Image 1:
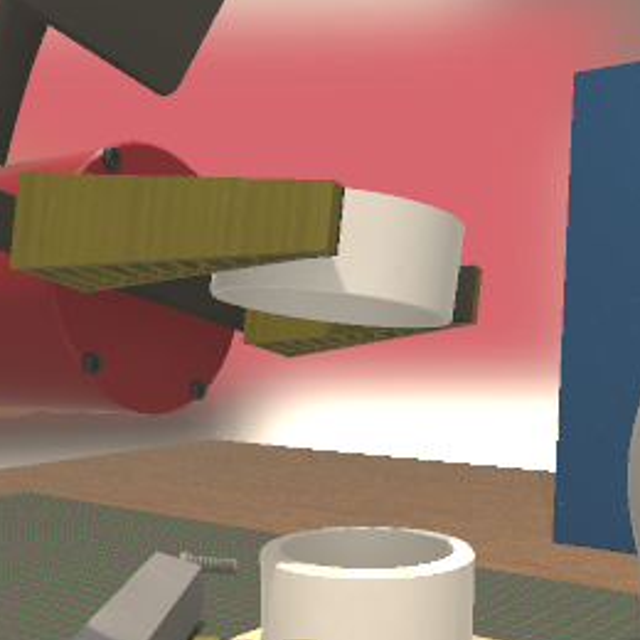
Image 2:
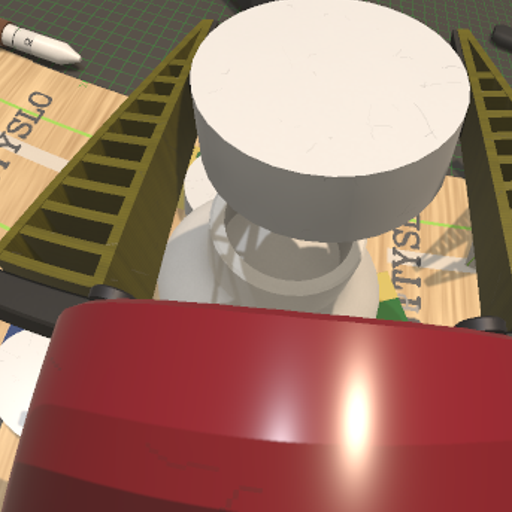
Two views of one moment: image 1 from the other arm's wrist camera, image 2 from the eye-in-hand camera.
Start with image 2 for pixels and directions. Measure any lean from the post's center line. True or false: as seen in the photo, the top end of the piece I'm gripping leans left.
True

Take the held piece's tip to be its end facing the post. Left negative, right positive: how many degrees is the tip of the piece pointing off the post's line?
10°

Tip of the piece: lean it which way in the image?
Left

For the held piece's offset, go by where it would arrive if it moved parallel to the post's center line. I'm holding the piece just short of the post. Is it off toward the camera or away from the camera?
It's off toward the camera.

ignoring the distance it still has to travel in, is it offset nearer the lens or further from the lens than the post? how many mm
nearer the lens, 8.5 mm

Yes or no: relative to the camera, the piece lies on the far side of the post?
No
